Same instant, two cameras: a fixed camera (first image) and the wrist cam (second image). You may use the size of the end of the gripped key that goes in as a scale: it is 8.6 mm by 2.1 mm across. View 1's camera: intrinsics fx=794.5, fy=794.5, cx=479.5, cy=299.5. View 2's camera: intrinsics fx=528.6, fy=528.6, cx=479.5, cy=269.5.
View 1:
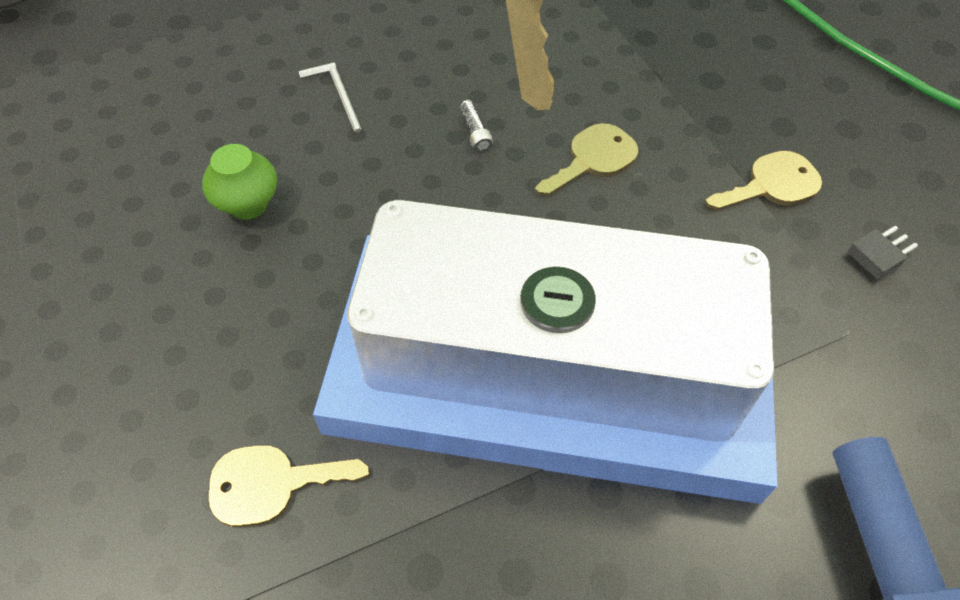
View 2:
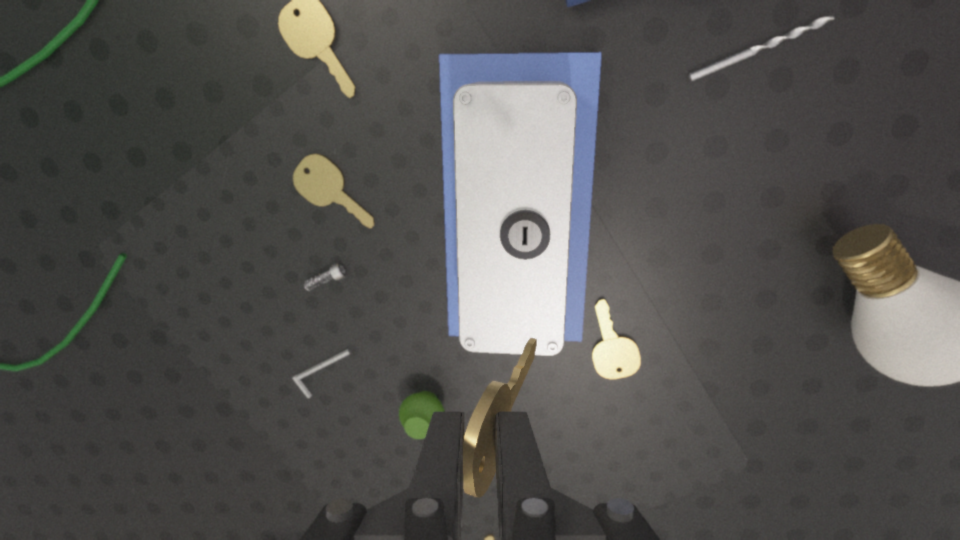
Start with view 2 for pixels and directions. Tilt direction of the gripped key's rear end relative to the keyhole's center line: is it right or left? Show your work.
Tip at [533, 341]
50 mm back along its center line: [470, 474]
If it were straight, that would be at [530, 448]
The difference has a component of 58.3 px left
At about 4.3 px/mm, that's 58.3 / 4.3 = 13.6 mm
Its rear end leans asin(13.6 / 50) = 16° that way, so its tip points right
Answer: left
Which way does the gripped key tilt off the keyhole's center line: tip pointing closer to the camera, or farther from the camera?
closer
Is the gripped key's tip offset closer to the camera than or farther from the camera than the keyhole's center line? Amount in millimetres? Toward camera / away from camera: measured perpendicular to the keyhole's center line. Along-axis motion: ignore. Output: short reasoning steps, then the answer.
View 2: tip at [533, 341], keyhole at [524, 236]
View 1: tip at [544, 107], keyhole at [558, 296]
Let g be the gap along the axis, d the offset away from view 2's camera, and s the offset to the right in view 2
s ≈ 5.9 mm
In view 2 it looks 32.2 mm out along the axis: 0.3 g + 0.95 d - 0.04 s = 32.2
In view 1 it looks 39.3 mm out along the axis: 0.56 g + 0.02 d - 0.83 s = 39.3
Solving: g = 78.6 mm, d = 9.3 mm
Answer: 9.3 mm farther
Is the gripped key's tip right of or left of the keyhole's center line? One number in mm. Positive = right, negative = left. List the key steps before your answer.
Tip at [533, 341], keyhole at [524, 236]
Gap along the axis ≈ 79.3 mm
Pushed straight in, it lands at [536, 256]
Its miss has a component of 13.1 px right
Scale that way ≈ 2.24 px/mm
Offset = 13.1 / 2.24 = 5.8 mm
Answer: +5.8
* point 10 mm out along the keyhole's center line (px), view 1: [561, 277]
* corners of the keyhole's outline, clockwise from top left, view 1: [544, 290], [573, 295], [572, 301], [543, 297]
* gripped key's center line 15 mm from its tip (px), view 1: [534, 39]
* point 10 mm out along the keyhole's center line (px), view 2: [524, 243]
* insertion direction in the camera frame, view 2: [0.11, -0.36, 0.93]
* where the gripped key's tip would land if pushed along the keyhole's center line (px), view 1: [525, 307]
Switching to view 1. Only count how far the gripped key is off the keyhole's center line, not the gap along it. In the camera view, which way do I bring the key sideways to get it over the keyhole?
To the right
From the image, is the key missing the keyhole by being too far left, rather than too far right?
Yes
